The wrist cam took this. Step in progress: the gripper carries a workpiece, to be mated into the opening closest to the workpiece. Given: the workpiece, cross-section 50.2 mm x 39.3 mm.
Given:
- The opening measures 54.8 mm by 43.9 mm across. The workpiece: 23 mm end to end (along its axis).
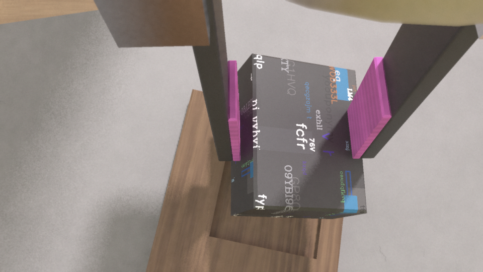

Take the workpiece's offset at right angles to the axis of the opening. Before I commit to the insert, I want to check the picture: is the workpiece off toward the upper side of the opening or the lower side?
It's off toward the upper side in the picture.
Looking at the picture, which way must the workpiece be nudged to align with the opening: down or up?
Down
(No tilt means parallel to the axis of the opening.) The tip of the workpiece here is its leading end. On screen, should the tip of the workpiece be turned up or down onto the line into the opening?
down
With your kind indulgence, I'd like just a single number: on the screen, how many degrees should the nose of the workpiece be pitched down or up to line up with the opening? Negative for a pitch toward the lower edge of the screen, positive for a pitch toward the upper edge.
-2°
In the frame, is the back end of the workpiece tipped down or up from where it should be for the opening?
down
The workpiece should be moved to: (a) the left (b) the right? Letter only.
b
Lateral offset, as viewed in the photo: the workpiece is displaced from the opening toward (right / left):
Left
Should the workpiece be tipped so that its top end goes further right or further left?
left
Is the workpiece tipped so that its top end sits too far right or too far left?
right
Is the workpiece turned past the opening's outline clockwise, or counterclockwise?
counterclockwise
